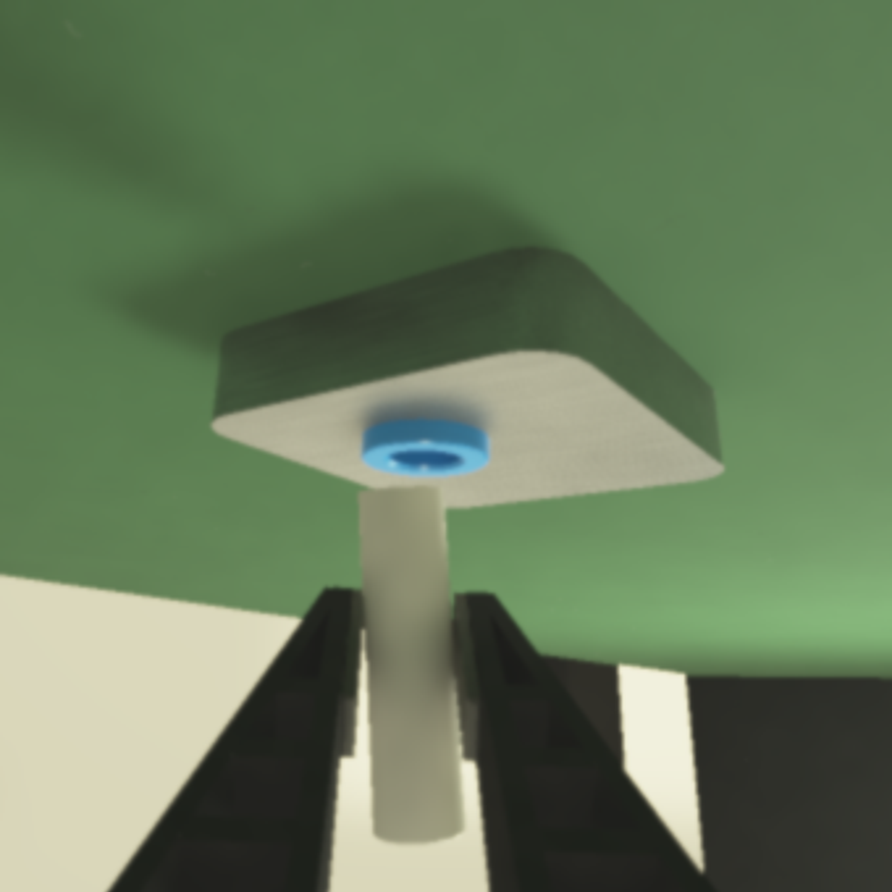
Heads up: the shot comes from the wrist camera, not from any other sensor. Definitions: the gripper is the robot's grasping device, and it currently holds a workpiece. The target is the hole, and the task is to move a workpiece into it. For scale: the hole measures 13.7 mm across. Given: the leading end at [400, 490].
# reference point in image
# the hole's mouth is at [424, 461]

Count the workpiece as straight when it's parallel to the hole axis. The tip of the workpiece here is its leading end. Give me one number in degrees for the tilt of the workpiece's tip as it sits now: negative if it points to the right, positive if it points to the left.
+5°
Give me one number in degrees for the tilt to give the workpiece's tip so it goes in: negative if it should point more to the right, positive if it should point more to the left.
-5°
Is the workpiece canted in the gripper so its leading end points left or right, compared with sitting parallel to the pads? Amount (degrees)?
Left, 5°
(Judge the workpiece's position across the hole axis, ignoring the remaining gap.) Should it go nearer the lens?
No
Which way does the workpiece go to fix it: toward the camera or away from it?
Away from the camera, 25 mm.
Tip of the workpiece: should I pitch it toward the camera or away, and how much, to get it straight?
Away, 8°
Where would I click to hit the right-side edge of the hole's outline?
[461, 461]
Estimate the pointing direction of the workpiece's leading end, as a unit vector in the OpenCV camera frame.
[-0.05, -0.96, 0.26]
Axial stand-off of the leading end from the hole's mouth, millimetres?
12 mm
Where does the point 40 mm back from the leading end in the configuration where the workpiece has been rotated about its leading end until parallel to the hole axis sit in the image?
[392, 780]
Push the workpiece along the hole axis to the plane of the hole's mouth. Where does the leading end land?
[402, 419]
